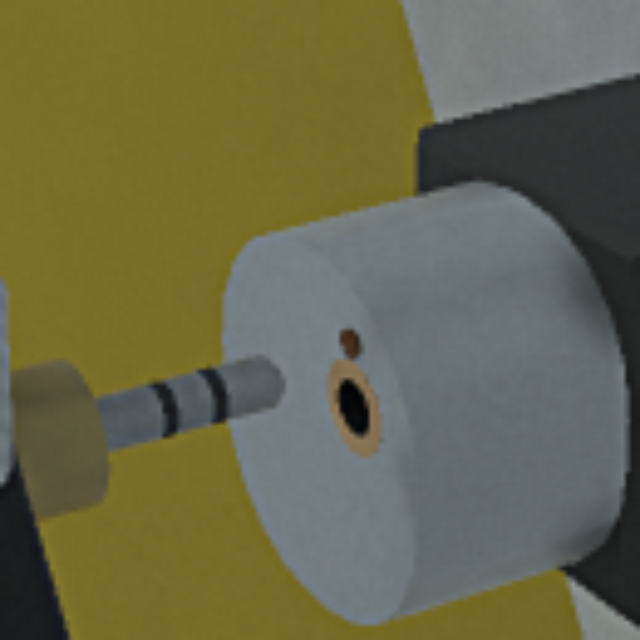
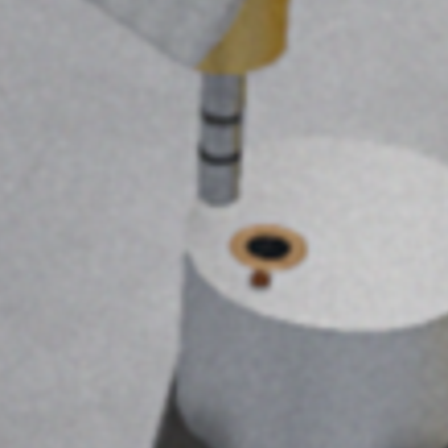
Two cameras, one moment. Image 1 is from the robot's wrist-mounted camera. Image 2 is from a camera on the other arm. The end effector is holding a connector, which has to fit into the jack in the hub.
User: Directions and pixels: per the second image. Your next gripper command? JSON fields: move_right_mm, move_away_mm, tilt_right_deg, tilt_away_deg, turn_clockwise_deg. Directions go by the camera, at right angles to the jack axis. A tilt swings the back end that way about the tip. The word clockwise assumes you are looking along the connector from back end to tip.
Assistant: {"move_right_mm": 4.4, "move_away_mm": 5.5, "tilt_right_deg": 1, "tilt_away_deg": 1, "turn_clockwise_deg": 0}
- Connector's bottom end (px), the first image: [273, 379]
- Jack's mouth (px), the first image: [354, 407]
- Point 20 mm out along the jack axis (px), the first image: [83, 484]
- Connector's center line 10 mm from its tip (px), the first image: [132, 417]
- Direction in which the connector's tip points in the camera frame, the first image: [0.92, -0.22, 0.33]
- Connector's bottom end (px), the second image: [218, 199]
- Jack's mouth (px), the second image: [268, 247]
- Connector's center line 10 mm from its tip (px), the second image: [223, 88]
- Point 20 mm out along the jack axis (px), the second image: [289, 30]
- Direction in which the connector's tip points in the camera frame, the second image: [0.01, 0.68, 0.73]
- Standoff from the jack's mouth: 8.1 mm
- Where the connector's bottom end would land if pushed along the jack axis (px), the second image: [212, 283]
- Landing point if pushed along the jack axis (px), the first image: [384, 349]
